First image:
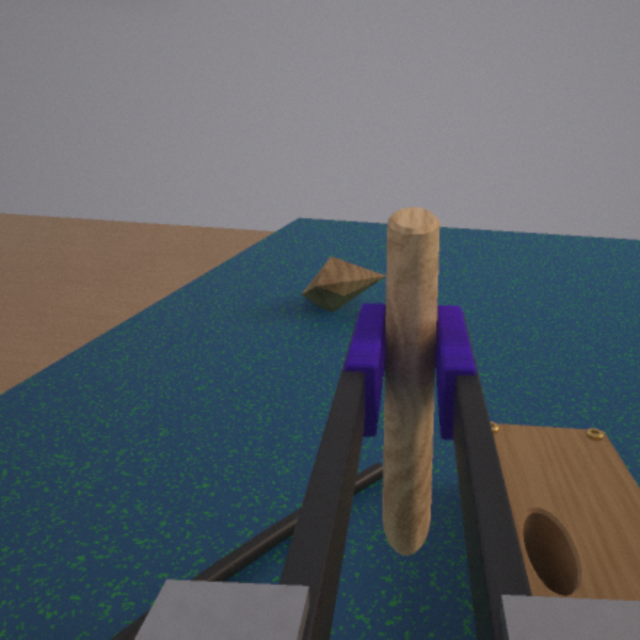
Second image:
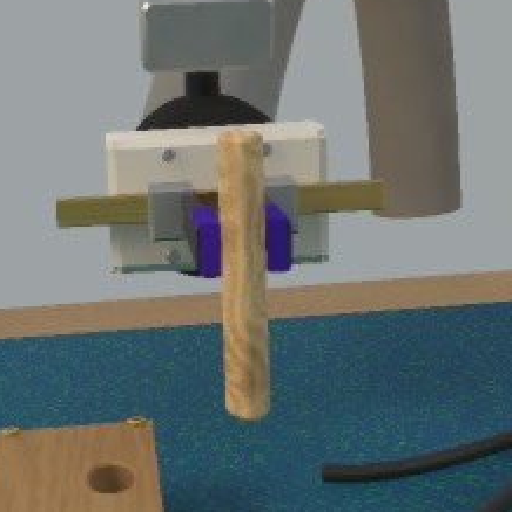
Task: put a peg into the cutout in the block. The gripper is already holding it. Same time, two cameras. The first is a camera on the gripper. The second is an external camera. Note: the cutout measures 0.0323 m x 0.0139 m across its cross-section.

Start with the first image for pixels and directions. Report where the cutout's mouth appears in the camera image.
(549, 547)
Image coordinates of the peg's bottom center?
(406, 513)
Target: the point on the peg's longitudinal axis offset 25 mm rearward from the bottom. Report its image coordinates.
(408, 429)
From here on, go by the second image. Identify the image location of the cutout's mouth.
(111, 476)
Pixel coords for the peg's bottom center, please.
(248, 410)
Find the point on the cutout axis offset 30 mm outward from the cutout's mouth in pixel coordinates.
(103, 380)
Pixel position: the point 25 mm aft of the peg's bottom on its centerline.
(245, 329)
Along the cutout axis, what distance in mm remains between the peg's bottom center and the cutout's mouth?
14.7 mm
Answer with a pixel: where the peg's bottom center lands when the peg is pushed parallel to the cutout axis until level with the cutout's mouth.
(251, 456)
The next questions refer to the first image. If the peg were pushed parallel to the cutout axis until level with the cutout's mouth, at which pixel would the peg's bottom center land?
(403, 562)
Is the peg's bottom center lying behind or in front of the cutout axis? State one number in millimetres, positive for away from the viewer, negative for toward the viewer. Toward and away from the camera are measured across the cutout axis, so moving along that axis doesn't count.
-16.8
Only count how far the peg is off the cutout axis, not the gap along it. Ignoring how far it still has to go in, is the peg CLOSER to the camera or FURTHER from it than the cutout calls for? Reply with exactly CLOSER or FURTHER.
CLOSER
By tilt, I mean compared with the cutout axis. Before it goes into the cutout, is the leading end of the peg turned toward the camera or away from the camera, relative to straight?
away
